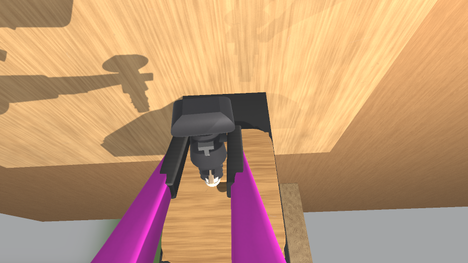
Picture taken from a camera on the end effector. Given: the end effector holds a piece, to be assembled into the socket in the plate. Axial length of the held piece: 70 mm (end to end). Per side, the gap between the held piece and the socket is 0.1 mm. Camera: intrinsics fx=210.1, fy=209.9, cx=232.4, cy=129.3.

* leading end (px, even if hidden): (212, 179)
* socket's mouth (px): (222, 184)
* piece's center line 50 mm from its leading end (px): (205, 134)
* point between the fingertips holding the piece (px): (209, 131)
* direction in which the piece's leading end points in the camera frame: [0.00, 0.66, 0.76]
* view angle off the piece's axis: 28°
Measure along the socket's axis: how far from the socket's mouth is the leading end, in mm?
Hard to tell from this far: roughly 13 to 32 mm. A closer look would help.
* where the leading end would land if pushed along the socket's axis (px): (217, 191)
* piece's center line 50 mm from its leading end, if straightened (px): (200, 145)
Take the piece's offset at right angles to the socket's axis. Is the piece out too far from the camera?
No
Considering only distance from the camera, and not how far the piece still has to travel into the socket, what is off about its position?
It is too close to the camera
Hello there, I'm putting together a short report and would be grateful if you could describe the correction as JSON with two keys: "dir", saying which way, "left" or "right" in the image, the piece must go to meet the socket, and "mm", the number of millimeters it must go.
{"dir": "right", "mm": 6.3}
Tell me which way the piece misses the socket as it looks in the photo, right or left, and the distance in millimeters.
Left, 6.3 millimeters
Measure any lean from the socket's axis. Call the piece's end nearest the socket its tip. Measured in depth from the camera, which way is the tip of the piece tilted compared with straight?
Toward the camera
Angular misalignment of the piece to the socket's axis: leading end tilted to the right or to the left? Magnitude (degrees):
left, 5°
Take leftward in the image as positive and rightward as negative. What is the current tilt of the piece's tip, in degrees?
5°
